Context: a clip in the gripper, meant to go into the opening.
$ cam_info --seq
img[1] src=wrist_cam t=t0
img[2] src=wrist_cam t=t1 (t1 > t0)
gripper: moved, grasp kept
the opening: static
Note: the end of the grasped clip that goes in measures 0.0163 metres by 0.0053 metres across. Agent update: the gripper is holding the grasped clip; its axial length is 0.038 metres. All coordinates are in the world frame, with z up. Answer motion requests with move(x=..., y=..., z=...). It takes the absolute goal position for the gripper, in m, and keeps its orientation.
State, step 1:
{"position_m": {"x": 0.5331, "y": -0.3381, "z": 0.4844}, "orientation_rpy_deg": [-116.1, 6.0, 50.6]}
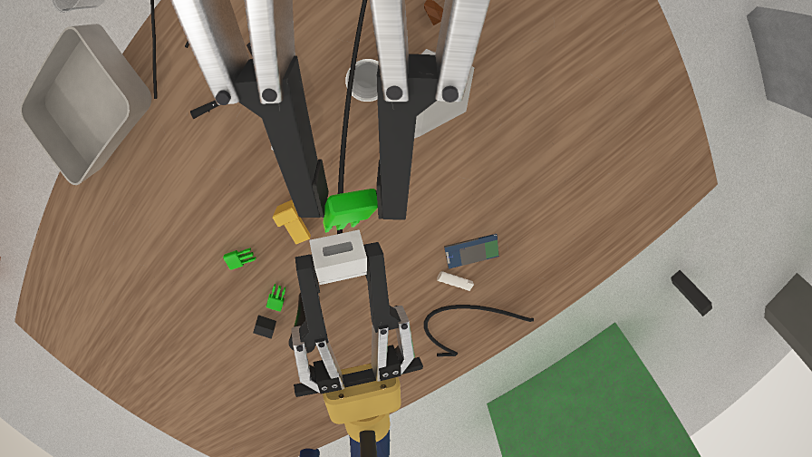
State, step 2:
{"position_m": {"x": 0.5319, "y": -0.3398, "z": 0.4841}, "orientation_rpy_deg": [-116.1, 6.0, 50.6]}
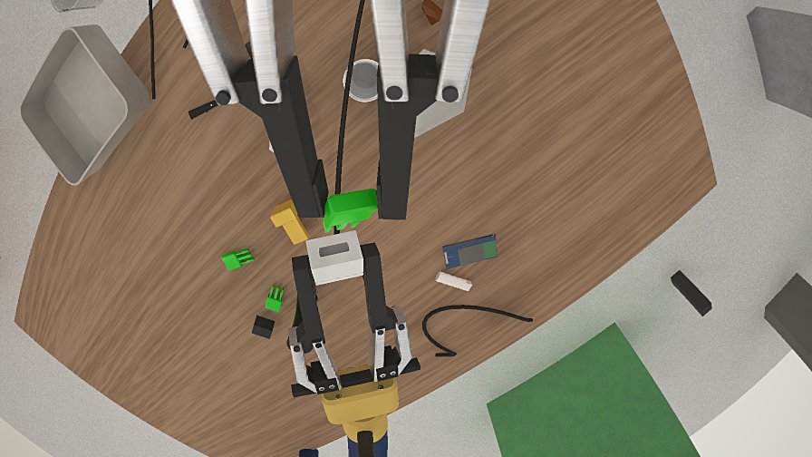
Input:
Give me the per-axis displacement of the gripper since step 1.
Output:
{"x": -0.0012, "y": -0.0017, "z": -0.0003}
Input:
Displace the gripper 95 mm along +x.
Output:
move(x=0.6269, y=-0.3398, z=0.4841)
